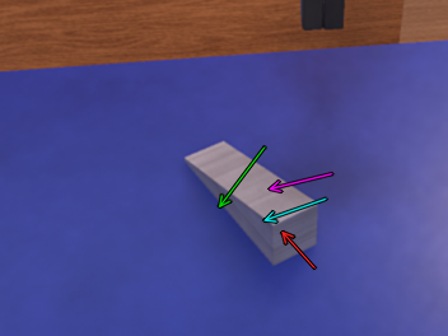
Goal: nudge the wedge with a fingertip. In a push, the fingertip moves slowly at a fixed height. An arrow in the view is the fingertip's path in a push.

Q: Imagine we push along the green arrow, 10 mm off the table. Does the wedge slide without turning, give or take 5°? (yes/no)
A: no
